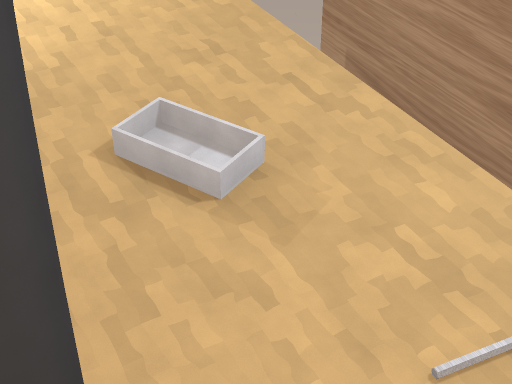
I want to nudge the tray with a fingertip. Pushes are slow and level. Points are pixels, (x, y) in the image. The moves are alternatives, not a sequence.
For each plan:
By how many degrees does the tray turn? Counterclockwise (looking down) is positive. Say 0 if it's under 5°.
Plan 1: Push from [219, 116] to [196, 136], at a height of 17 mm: 0
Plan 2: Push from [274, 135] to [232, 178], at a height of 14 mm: -39
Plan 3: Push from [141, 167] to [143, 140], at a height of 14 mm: -23
